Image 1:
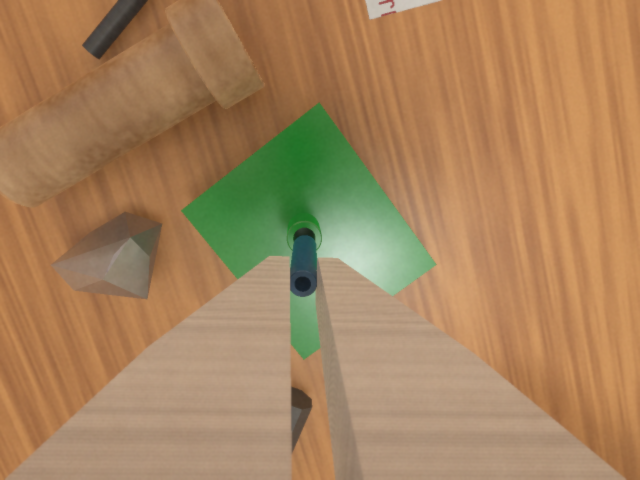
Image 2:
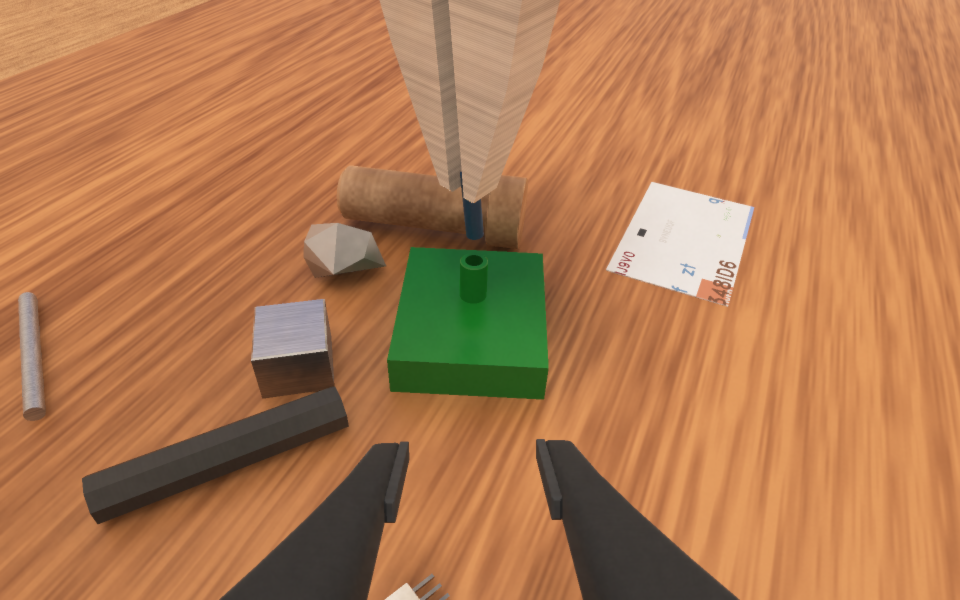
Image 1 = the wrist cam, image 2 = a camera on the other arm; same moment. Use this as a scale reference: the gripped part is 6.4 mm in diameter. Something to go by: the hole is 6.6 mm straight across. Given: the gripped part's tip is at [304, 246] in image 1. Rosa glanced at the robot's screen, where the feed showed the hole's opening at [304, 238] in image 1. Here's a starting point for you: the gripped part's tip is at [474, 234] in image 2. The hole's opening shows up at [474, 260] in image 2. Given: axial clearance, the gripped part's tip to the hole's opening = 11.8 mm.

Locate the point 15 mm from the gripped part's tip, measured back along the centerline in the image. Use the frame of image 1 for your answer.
[303, 266]
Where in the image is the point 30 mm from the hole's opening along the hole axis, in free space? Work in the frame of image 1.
[305, 263]
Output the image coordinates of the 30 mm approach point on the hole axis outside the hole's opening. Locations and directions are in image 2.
[476, 190]
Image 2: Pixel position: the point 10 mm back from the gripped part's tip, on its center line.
[472, 211]
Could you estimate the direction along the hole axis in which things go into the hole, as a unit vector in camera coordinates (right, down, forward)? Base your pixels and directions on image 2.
[-0.03, 0.75, 0.66]
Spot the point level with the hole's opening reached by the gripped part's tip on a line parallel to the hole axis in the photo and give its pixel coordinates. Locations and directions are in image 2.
[474, 260]
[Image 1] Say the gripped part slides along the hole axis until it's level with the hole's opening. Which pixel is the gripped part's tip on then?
[304, 238]
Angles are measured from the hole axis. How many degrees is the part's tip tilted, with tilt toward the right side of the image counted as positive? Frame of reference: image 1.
2°
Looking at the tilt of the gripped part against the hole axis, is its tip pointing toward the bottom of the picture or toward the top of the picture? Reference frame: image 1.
Up
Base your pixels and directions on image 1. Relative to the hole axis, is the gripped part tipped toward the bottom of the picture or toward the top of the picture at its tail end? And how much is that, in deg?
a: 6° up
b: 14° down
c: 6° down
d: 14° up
c
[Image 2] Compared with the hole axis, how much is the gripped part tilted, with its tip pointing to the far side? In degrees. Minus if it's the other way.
4
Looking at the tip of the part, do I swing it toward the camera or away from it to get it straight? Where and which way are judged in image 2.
Toward
